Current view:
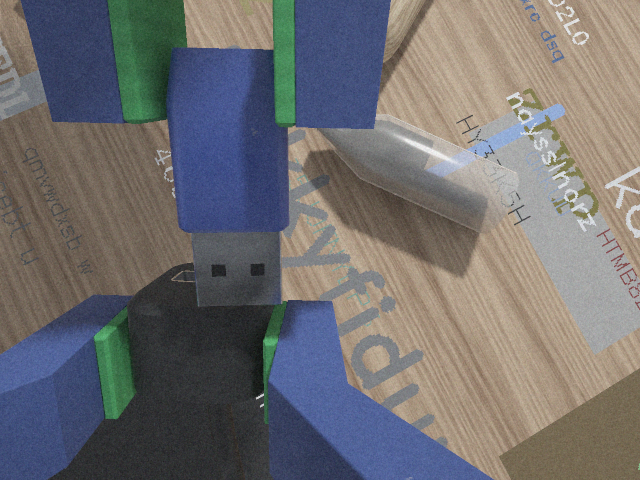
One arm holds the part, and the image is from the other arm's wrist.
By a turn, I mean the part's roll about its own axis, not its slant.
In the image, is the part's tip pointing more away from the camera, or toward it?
away
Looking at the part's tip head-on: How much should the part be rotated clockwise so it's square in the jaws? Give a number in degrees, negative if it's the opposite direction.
-10
